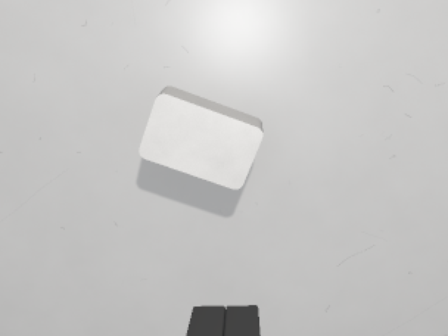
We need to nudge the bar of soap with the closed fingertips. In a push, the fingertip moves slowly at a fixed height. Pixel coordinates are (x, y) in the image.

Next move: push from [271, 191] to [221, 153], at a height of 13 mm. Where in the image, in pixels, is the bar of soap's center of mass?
[202, 137]

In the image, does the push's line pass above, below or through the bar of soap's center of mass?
Through it

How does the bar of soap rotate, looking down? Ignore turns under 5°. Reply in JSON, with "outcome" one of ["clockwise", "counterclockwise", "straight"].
{"outcome": "straight"}
